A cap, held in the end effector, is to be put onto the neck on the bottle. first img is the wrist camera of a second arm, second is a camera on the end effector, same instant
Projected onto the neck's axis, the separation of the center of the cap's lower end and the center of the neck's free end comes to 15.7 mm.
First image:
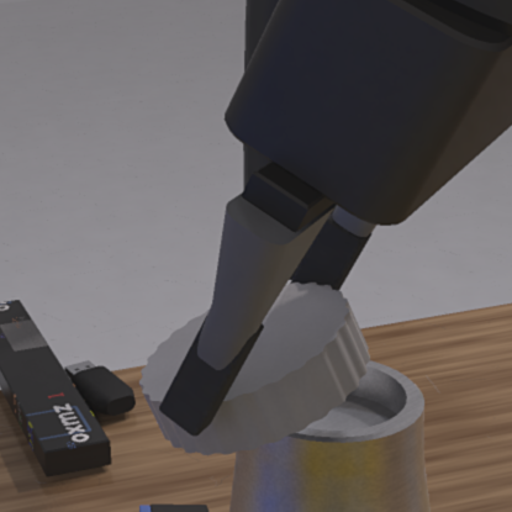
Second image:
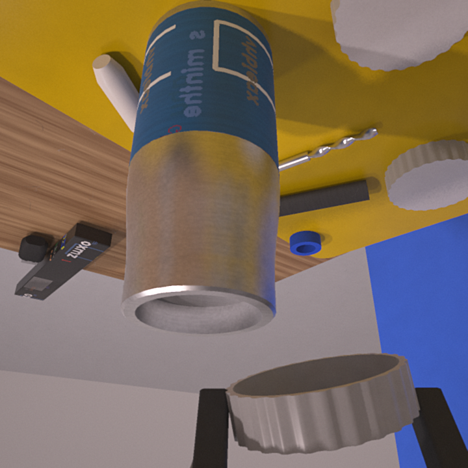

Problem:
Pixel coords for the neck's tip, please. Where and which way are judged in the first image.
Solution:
(328, 393)
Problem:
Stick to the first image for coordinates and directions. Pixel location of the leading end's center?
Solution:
(263, 388)
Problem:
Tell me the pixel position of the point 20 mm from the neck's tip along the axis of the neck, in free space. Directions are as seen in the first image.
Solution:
(328, 319)
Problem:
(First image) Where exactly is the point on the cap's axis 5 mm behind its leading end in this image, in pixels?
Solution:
(254, 369)
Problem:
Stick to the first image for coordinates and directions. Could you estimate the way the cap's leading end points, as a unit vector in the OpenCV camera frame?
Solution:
[0.43, 0.88, 0.22]
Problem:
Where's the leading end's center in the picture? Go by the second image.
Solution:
(313, 372)
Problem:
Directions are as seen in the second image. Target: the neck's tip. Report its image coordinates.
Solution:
(199, 316)
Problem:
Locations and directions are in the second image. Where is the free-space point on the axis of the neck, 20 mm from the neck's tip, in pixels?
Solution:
(196, 388)
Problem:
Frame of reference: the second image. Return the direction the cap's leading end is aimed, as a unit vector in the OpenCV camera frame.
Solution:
[-0.19, -0.97, 0.17]
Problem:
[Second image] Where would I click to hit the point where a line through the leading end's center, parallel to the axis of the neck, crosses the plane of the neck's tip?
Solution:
(309, 317)
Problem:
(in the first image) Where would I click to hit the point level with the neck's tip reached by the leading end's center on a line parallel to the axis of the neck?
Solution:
(264, 450)
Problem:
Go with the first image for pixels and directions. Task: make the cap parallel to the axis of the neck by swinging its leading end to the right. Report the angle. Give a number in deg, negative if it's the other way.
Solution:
-21.4
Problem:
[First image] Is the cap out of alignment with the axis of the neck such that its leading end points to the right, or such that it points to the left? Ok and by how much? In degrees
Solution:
Right, 21.4°
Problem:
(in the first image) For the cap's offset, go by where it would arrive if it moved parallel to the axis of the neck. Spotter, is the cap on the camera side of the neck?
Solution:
Yes
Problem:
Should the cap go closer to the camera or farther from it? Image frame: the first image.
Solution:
Farther
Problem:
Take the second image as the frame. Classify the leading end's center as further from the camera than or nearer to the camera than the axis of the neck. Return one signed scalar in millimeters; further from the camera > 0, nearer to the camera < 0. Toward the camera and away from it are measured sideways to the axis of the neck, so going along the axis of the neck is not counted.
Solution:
2.2
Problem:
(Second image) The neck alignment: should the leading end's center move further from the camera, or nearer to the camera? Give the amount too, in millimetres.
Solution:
Nearer, 2.2 mm
